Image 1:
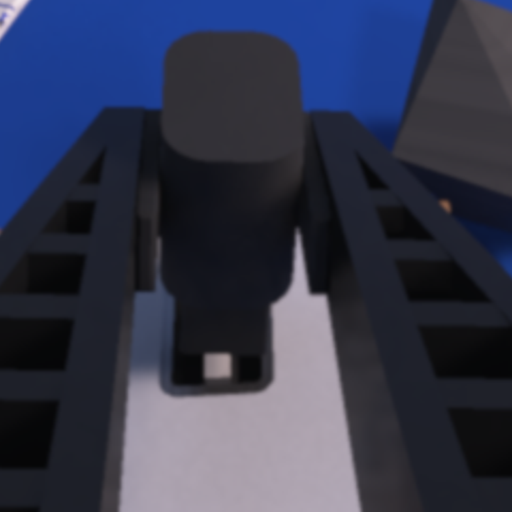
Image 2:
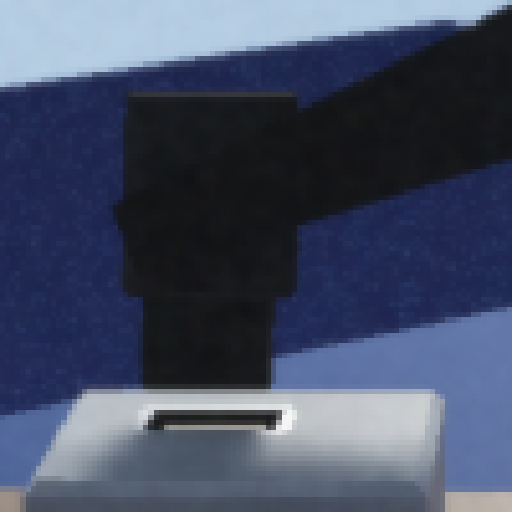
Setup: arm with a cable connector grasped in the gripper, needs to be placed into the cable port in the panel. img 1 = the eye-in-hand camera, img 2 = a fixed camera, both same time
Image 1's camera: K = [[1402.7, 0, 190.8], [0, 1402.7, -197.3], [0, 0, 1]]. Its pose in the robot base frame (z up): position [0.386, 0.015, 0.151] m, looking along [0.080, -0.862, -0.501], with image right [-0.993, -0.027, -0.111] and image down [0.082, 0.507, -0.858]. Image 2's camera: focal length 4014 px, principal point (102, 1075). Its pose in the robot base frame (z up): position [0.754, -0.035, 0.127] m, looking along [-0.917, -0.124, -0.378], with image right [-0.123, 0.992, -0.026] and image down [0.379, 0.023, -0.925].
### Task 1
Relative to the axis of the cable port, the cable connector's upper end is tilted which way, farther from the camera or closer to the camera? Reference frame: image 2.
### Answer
farther
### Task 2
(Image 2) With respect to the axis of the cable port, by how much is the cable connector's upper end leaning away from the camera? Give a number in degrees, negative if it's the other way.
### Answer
7
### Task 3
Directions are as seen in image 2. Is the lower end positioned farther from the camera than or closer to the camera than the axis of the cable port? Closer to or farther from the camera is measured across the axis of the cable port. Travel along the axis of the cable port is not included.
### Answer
farther
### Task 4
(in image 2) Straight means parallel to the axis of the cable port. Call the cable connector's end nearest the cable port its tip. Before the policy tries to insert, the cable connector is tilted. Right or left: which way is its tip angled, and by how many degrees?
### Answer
Left, 2 degrees
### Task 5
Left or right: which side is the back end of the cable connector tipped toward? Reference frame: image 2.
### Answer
Right
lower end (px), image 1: (222, 302)
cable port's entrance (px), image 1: (216, 328)
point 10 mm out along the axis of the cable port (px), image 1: (205, 253)
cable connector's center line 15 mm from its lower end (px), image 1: (227, 186)
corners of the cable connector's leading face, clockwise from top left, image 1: (182, 251), (262, 253), (266, 357), (180, 355)
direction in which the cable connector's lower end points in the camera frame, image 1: [-0.02, 0.85, 0.52]
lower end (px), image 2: (208, 387)
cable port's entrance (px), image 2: (214, 420)
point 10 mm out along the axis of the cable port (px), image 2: (212, 309)
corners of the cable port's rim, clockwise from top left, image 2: (153, 409), (284, 410), (277, 430), (143, 430)
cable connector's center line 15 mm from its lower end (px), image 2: (210, 218)
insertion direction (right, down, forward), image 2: [0.03, 0.93, 0.38]
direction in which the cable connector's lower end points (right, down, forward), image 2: [-0.01, 0.97, 0.26]
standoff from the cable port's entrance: 2.8 mm
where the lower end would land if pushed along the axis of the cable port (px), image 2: (208, 418)
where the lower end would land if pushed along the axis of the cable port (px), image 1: (225, 322)
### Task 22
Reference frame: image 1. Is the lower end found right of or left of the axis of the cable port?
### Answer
right
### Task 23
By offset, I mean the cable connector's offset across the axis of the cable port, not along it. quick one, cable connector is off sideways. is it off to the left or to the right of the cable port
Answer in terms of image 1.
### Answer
to the right
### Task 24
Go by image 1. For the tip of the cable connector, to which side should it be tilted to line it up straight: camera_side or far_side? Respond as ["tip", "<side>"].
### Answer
["tip", "camera_side"]
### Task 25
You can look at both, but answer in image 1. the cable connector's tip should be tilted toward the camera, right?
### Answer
yes
